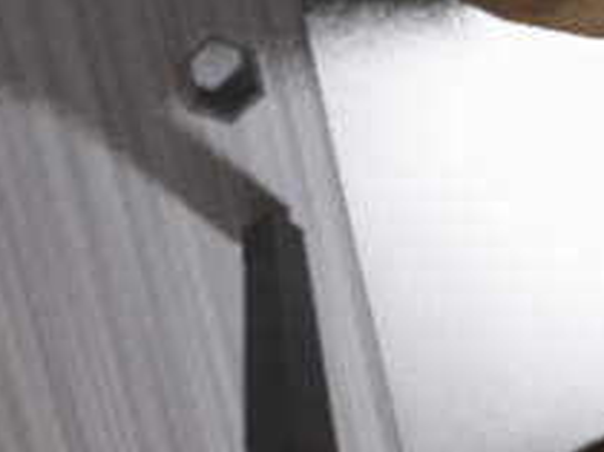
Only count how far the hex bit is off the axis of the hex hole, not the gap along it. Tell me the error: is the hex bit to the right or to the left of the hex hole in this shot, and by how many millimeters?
To the right, 5.3 millimeters
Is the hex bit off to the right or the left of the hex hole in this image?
The right
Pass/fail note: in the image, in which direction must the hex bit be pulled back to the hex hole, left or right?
Left
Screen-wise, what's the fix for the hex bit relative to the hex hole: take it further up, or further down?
Take it further up on the screen.
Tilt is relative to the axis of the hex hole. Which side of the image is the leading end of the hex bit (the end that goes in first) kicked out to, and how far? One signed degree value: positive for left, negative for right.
2.4°
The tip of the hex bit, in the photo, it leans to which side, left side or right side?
left
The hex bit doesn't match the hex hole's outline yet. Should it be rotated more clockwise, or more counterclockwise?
It should be rotated more counterclockwise.
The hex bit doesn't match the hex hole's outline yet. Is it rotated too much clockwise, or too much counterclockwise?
It's rotated too much clockwise.
